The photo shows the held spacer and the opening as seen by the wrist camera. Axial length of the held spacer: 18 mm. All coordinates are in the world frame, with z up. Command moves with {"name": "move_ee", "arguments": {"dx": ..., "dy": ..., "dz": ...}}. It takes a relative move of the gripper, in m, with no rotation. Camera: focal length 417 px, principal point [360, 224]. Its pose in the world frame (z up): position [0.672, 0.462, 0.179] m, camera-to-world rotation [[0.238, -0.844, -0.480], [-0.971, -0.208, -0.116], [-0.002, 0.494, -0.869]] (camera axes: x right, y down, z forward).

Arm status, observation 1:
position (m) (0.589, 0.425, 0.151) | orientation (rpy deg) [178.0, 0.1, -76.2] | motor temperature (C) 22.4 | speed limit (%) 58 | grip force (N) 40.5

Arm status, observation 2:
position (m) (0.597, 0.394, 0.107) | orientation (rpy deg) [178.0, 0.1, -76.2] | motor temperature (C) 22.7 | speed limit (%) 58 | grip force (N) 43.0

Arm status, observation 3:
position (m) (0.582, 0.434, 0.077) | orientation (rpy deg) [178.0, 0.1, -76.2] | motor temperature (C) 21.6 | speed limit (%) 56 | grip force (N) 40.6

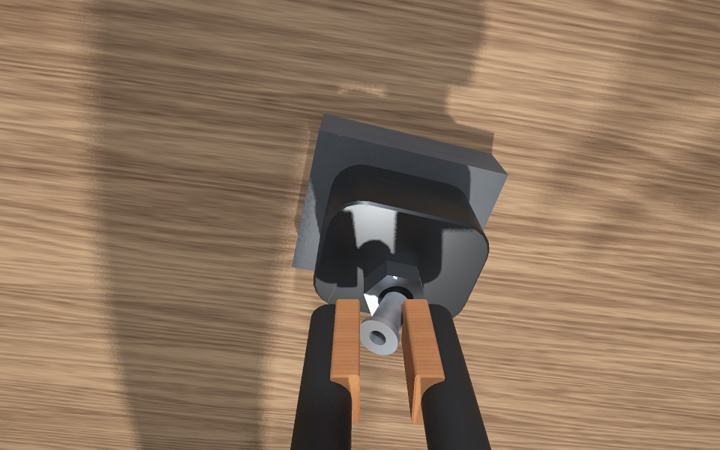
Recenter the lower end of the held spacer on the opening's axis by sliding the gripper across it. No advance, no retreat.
{"name": "move_ee", "arguments": {"dx": -0.001, "dy": 0.000, "dz": 0.000}}

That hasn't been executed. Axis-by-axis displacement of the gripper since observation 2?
(-0.015, 0.040, -0.030)

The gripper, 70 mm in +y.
{"name": "move_ee", "arguments": {"dx": 0.000, "dy": 0.070, "dz": 0.000}}
